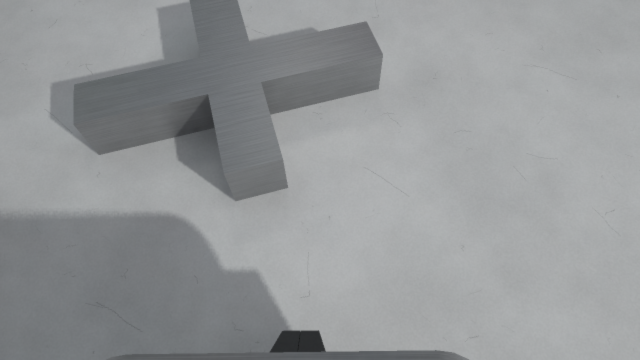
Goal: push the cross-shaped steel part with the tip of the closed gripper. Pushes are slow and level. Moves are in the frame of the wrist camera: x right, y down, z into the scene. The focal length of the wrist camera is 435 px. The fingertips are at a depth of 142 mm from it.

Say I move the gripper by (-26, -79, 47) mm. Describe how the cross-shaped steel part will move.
It slides along with almost no turn.
